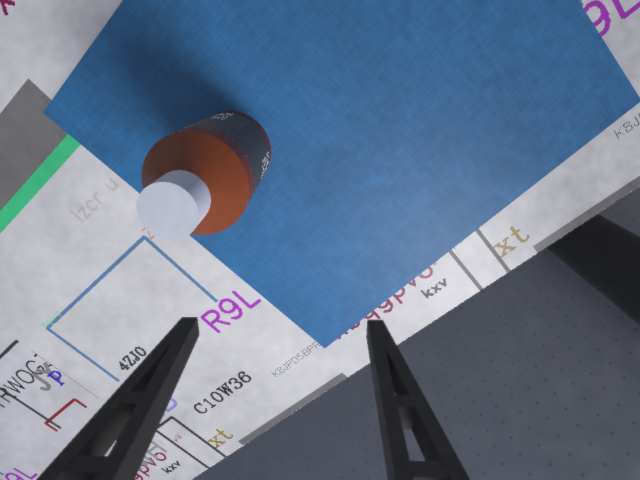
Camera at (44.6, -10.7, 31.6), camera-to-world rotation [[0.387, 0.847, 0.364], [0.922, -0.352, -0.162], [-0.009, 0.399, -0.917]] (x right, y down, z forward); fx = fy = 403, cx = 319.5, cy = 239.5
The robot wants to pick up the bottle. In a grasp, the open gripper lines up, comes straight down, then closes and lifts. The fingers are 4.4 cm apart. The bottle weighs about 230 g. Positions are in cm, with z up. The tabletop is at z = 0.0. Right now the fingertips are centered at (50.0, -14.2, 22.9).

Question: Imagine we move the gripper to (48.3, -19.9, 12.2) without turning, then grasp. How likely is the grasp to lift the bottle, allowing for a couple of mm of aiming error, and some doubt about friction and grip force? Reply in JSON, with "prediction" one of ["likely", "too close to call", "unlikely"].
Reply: {"prediction": "too close to call"}

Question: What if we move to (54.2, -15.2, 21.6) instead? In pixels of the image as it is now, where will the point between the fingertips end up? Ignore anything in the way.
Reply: (312, 411)

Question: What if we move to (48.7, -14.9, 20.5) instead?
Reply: (250, 256)

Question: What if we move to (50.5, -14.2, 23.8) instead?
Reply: (288, 367)

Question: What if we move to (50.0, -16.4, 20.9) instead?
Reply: (224, 312)
